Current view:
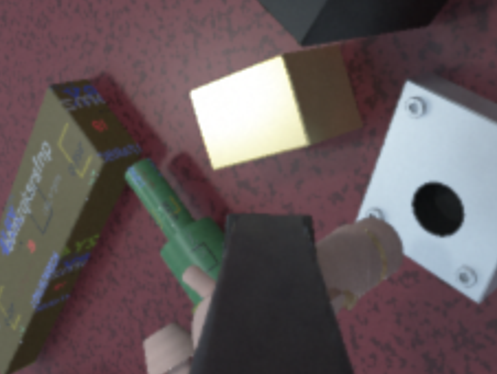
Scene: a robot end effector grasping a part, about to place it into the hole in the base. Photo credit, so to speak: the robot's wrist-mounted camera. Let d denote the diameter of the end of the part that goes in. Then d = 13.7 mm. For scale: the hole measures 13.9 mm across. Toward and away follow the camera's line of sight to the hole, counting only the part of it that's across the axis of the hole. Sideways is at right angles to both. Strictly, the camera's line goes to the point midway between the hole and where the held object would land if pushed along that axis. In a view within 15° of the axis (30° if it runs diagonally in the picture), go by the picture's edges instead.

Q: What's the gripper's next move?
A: It's lined up and straight, so slide it straight in.
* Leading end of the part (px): [377, 245]
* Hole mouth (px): [437, 209]
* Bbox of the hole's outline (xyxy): [412, 183, 463, 235]
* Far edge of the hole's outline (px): [418, 221]
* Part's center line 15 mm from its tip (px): [339, 268]
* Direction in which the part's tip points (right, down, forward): [0.65, -0.19, 0.74]
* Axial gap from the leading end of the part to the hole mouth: 28.8 mm
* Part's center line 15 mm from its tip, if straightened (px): [339, 268]
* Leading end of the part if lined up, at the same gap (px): [377, 245]
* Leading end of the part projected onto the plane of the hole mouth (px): [437, 209]
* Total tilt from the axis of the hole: 0°
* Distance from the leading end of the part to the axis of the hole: 0.0 mm
